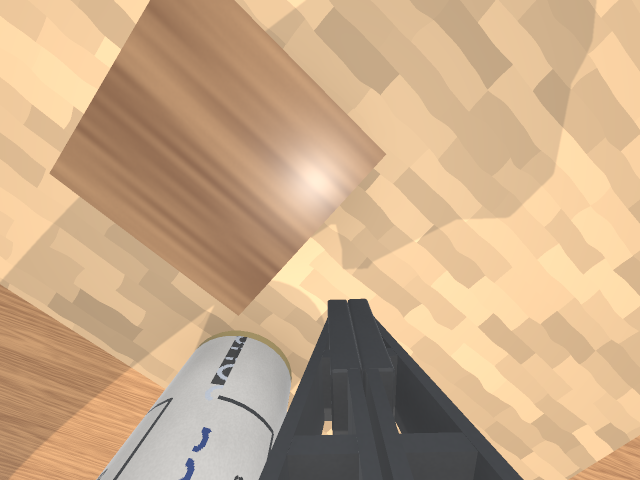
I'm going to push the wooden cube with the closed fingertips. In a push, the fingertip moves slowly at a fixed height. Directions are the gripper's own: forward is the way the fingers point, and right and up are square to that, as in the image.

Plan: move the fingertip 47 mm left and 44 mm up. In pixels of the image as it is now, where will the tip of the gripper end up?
(202, 208)

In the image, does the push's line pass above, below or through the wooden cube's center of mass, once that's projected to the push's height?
Below it

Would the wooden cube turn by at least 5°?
Yes.

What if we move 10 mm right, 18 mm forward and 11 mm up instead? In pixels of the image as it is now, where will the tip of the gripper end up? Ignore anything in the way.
(366, 276)

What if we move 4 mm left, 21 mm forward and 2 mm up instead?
(334, 293)

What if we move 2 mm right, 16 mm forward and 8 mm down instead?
(347, 317)
